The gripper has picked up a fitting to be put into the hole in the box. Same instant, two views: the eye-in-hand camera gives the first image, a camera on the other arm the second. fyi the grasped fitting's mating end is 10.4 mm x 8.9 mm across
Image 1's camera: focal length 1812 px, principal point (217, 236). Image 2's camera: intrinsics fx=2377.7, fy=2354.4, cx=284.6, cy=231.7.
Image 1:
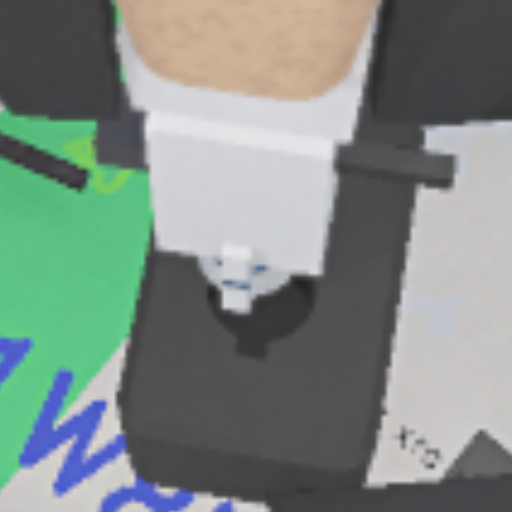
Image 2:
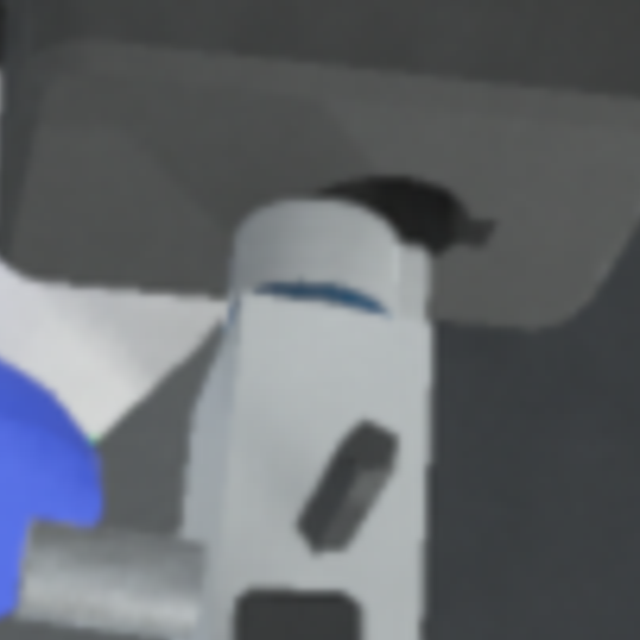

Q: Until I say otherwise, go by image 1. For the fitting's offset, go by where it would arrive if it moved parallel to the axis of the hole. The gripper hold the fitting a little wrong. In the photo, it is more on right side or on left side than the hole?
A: Left side
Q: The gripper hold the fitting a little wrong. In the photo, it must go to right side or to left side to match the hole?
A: Right side
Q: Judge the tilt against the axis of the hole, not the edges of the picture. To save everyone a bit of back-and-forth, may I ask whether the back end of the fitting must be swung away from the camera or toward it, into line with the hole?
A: Toward
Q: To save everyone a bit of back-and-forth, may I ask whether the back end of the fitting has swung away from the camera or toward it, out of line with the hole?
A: Away
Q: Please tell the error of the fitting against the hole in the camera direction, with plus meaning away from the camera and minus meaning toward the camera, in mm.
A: +3 mm
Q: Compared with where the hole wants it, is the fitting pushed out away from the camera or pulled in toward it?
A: Pushed out
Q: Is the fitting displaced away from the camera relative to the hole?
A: Yes
